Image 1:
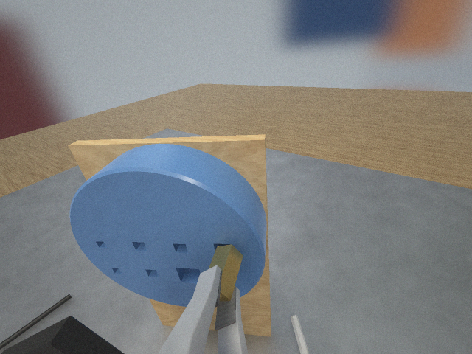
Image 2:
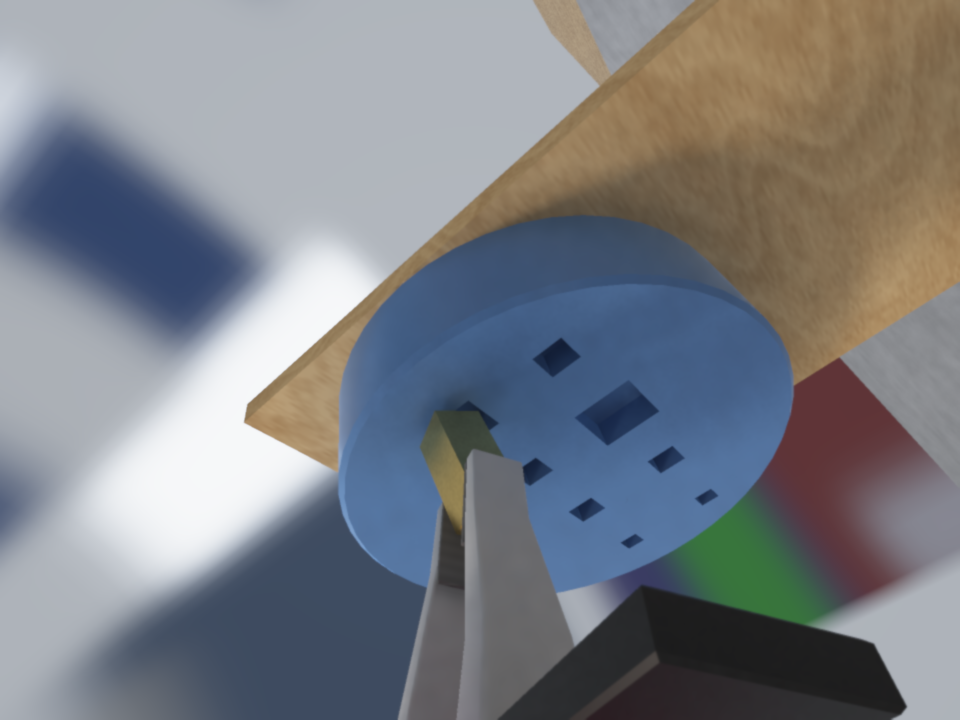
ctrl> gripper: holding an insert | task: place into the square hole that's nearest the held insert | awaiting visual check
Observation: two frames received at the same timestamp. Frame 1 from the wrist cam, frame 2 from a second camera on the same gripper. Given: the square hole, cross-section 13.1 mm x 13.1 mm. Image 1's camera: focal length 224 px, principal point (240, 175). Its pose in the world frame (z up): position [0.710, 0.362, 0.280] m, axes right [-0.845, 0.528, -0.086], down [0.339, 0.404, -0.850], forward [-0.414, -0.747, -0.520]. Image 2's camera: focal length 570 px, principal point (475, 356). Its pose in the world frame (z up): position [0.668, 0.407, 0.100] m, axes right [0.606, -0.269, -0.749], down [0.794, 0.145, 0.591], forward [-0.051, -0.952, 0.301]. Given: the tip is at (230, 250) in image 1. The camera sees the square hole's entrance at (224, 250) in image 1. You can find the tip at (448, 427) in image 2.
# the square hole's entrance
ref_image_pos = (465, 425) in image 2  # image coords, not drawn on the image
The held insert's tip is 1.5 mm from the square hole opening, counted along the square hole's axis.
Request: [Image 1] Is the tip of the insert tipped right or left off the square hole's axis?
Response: right
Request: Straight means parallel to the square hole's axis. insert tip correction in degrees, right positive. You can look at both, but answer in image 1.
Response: -5.8
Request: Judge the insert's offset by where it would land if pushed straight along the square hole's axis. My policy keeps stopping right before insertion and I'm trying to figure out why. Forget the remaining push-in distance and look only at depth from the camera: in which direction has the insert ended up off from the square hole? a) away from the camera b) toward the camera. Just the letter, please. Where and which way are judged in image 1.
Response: b
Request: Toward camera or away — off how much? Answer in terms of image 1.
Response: 4 mm toward the camera.
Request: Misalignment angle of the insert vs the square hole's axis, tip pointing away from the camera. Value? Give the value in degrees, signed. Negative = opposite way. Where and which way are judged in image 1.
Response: -9.9
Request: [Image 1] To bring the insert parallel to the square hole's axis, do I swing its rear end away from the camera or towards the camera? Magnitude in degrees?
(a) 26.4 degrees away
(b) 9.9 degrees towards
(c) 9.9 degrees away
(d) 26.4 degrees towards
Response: b
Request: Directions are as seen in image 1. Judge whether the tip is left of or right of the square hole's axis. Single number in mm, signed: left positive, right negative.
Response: -4
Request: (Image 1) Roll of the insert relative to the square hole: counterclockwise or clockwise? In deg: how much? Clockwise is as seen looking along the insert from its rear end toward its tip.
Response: 28.0 degrees counterclockwise
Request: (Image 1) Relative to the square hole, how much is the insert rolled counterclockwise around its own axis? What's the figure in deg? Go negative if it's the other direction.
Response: 28.0
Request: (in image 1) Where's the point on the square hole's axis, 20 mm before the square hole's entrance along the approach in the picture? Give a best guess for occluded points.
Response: (217, 277)
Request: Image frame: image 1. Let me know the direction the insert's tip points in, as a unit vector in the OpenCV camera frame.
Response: [0.26, -0.64, 0.73]
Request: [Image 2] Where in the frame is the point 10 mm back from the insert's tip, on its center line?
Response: (461, 454)
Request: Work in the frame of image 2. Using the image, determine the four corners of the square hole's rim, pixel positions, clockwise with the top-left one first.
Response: (431, 428), (468, 400), (499, 423), (463, 449)
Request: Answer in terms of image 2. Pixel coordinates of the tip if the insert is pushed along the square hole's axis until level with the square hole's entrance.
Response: (447, 423)
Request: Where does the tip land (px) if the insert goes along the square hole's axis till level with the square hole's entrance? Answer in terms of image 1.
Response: (230, 248)
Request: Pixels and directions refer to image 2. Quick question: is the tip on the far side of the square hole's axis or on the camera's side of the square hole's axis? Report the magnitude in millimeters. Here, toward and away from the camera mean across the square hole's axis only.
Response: 3 mm to the camera's side
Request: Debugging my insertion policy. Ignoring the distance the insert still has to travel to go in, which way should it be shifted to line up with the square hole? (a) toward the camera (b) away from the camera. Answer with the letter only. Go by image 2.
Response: b
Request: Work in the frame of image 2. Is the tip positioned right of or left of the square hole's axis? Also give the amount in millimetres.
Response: 5 mm left
